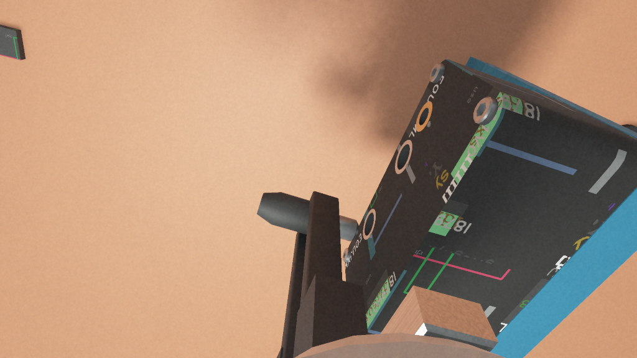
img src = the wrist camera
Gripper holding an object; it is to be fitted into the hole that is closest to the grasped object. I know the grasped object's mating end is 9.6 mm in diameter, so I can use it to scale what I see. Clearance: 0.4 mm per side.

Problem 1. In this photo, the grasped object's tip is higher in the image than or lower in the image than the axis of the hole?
Lower

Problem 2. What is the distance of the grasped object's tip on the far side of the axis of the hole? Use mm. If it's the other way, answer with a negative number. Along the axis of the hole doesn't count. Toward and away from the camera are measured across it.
-0.9

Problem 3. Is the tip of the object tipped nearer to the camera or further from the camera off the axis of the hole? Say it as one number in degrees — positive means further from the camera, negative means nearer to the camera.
0

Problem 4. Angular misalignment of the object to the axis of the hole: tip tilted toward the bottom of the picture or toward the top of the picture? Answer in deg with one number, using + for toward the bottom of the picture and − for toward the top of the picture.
+1

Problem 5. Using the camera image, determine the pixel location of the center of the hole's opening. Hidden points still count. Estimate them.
(369, 224)

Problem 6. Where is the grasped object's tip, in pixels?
(355, 231)

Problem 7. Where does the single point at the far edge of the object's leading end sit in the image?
(353, 230)

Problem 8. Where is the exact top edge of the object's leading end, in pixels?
(357, 223)

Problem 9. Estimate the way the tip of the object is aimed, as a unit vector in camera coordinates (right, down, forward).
[0.95, 0.29, 0.14]

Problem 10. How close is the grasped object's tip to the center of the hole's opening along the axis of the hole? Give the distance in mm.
5.2 mm

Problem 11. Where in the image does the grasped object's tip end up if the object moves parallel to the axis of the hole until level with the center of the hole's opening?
(367, 234)
